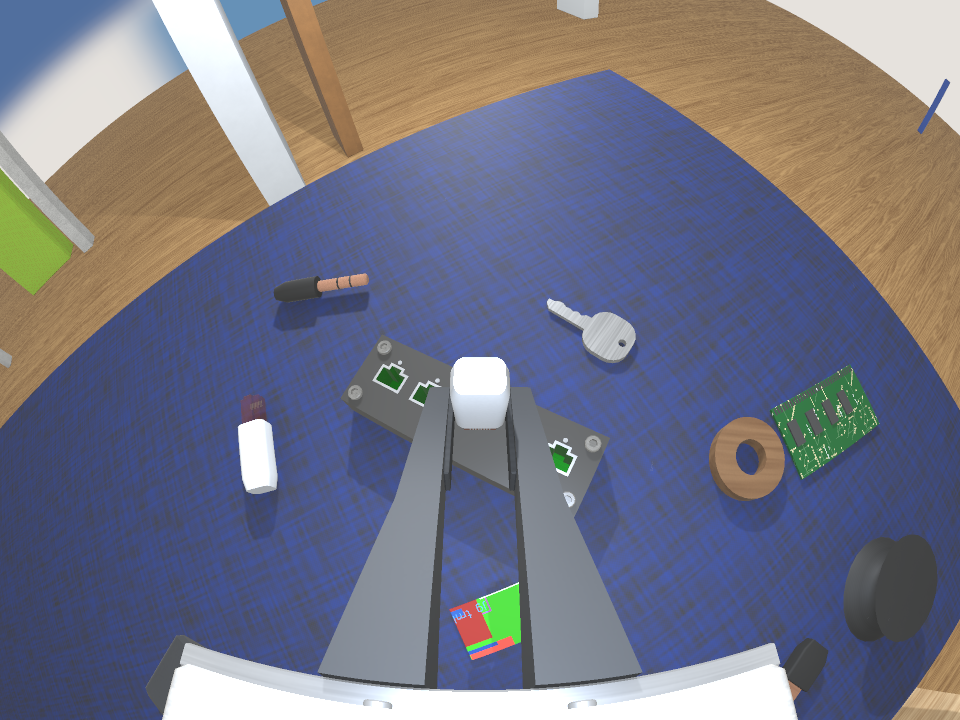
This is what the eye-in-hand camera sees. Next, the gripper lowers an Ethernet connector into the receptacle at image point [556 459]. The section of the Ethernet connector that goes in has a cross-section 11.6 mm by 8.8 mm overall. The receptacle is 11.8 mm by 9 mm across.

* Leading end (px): (480, 421)
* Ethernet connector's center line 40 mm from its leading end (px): (480, 386)
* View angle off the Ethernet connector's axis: 14 deg
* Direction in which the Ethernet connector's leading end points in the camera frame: [0.00, 0.38, 0.92]
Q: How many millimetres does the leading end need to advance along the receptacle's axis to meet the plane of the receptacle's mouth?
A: Hard to tell from nearly end-on: about 12 to 30 mm. A look from the side would help.
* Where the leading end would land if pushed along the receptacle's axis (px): (483, 432)
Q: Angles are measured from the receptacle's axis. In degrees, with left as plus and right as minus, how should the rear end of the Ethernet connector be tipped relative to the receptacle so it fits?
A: +6°
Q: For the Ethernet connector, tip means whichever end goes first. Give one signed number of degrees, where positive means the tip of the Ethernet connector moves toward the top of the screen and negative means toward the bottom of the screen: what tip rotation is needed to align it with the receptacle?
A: -3
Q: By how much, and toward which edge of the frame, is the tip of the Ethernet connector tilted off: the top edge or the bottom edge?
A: 3° toward the top edge
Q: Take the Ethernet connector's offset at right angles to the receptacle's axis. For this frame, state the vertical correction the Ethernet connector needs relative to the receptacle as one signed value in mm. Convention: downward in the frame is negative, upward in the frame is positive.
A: -11.9 mm
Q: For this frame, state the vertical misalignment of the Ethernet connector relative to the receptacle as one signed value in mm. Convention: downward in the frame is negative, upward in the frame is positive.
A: +11.9 mm
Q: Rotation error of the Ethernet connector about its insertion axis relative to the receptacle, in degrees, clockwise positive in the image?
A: -28
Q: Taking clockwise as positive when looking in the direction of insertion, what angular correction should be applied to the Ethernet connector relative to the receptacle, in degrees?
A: 28°
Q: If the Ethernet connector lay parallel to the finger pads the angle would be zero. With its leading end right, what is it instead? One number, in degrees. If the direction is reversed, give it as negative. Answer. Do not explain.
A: 0
